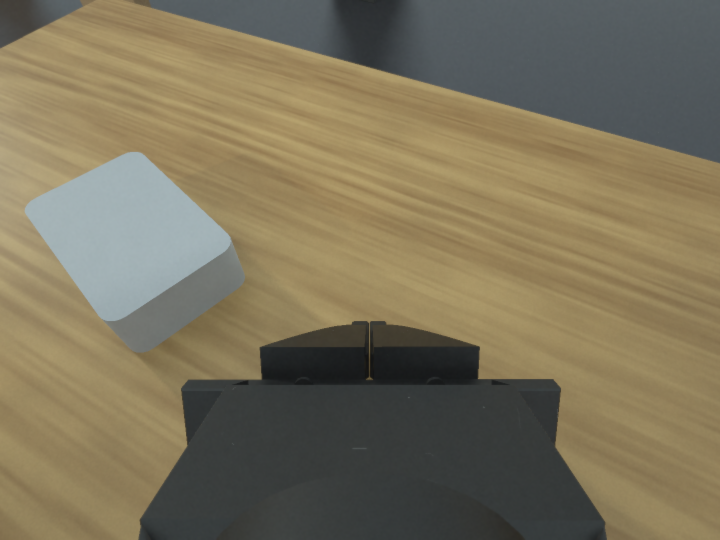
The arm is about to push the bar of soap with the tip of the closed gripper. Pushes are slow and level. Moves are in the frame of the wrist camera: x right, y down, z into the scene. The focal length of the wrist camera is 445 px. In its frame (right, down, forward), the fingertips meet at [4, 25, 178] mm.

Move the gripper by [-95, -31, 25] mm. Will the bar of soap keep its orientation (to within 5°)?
Yes.

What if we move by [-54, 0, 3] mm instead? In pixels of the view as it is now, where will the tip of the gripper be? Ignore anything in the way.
[234, 331]
